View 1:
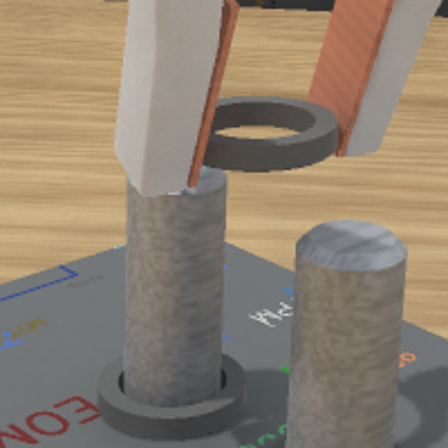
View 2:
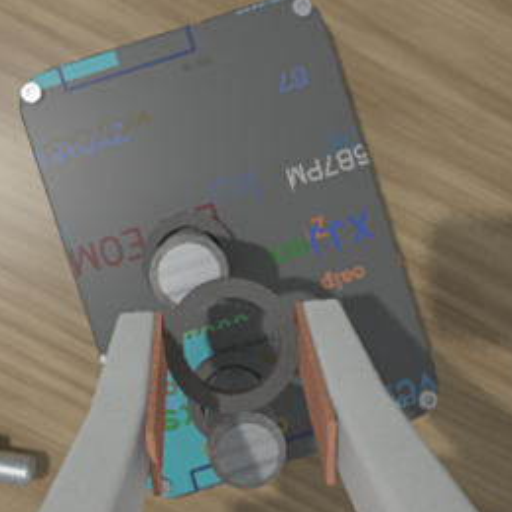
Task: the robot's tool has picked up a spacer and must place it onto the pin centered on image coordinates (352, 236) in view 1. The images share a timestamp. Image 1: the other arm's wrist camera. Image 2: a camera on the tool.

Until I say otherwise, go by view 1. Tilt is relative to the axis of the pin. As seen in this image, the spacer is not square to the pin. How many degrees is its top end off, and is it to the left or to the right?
2 degrees, to the left

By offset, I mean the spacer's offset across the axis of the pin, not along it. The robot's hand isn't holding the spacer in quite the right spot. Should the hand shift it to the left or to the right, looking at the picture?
It should shift it to the right.

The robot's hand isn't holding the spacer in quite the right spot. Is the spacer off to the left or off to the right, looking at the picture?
It's off to the left.

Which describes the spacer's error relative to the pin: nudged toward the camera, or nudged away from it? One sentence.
It's nudged away from the camera.

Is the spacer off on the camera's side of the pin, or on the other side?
the other side

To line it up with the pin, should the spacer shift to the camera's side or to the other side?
the camera's side
